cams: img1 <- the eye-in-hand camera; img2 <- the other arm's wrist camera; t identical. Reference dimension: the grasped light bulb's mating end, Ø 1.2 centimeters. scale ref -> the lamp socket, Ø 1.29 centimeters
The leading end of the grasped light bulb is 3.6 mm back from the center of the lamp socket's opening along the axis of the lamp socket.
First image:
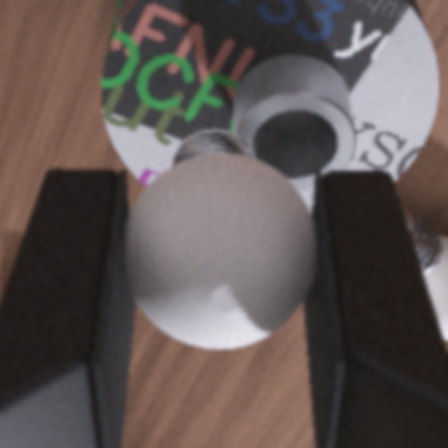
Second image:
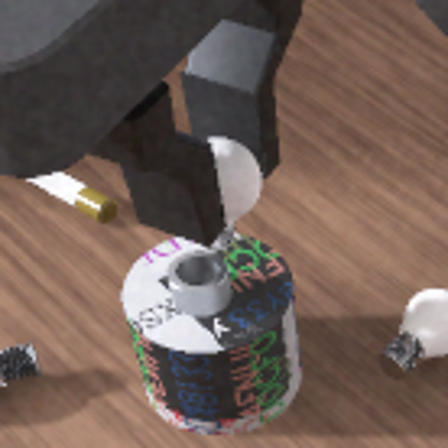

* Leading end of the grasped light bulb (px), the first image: [213, 164]
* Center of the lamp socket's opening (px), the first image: [295, 145]
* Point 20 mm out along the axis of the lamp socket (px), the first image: [304, 234]
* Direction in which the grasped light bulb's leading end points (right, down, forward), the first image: [-0.13, -0.37, 0.92]
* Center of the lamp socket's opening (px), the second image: [197, 270]
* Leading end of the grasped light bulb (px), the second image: [214, 236]
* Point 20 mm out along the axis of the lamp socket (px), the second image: [187, 220]
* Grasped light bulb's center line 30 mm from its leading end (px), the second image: [221, 170]
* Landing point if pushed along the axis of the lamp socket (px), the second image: [215, 244]
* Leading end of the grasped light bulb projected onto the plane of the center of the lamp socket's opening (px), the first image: [213, 149]

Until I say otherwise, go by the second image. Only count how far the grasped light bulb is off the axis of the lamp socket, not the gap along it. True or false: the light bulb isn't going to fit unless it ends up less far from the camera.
True

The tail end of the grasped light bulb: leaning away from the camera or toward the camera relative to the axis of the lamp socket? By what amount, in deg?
Toward, 11°

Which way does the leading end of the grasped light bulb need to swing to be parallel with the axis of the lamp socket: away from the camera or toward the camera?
Toward
